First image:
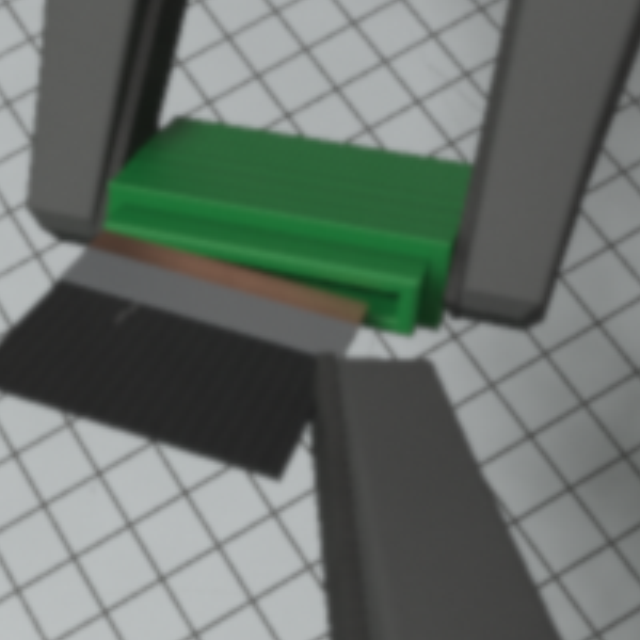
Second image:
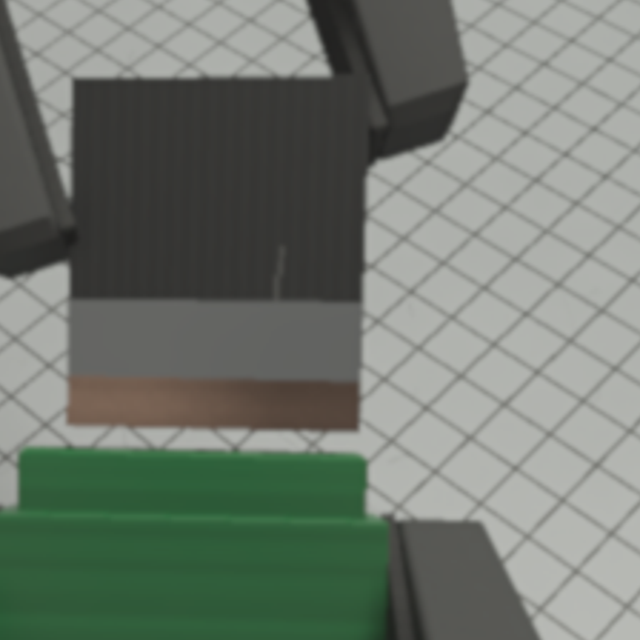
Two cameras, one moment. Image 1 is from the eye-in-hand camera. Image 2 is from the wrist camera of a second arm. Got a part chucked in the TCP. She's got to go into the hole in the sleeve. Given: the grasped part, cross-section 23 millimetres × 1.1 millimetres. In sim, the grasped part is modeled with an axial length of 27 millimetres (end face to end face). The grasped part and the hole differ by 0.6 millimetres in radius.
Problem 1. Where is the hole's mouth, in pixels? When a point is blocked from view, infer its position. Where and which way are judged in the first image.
[254, 280]

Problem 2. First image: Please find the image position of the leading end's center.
[232, 271]

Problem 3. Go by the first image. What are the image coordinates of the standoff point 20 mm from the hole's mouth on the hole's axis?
[178, 392]

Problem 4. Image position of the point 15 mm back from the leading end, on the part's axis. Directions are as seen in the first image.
[175, 349]

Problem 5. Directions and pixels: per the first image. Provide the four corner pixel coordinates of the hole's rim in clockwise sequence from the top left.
[119, 242], [399, 295], [395, 320], [118, 266]

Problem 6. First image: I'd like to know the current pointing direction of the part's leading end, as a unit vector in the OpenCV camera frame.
[0.35, -0.42, 0.84]

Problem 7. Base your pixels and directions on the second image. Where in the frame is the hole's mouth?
[192, 449]

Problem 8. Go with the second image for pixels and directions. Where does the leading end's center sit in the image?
[211, 429]

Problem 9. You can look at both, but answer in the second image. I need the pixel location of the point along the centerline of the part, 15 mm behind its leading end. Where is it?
[215, 236]

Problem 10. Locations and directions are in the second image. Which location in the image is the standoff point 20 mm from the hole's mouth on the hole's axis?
[198, 195]

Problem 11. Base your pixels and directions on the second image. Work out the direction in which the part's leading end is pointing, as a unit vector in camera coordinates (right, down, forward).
[-0.02, 1.00, 0.08]

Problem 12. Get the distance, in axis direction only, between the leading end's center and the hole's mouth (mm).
1.7 mm

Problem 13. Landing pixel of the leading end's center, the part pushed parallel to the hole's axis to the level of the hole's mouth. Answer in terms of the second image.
[211, 450]

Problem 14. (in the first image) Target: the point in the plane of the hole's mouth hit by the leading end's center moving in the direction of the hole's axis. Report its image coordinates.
[238, 263]

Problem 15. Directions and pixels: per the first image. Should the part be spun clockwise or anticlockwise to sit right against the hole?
anticlockwise

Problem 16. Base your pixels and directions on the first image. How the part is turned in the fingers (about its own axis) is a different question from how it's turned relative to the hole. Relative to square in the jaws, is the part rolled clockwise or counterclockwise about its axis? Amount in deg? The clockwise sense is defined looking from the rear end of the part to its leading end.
clockwise, 8°

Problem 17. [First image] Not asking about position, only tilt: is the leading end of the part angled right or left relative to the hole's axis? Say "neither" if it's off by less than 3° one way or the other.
neither

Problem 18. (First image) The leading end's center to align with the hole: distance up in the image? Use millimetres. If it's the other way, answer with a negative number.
-1.3

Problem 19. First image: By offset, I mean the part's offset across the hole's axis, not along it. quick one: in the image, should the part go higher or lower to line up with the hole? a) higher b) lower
b

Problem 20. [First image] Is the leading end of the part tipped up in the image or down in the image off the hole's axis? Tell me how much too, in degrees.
down, 1°

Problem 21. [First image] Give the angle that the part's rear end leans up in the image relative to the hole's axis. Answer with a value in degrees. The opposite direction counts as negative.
1

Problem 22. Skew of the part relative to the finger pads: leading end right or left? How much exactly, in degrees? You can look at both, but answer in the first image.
right, 19°

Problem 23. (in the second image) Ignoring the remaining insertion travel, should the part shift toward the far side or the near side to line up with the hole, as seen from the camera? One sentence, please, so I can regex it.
It should shift toward the far side.

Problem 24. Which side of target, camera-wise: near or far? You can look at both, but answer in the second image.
Near.

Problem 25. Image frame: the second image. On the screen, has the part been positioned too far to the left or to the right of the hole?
It has been positioned too far to the right.
